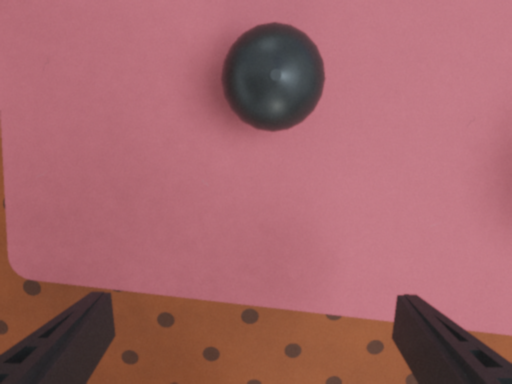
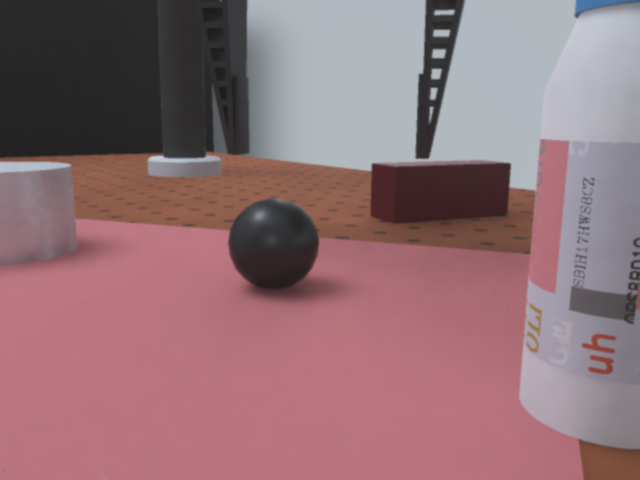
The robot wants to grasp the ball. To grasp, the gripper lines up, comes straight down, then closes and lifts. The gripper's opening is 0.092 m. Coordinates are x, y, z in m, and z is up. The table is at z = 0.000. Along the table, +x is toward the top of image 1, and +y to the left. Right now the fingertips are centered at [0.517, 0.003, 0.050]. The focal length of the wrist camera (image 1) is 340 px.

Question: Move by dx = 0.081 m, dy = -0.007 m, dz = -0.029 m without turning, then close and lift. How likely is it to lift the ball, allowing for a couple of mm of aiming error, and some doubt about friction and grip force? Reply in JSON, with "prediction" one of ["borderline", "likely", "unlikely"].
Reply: {"prediction": "likely"}

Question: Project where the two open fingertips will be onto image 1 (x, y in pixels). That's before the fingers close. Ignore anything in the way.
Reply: [143, 61] and [403, 64]
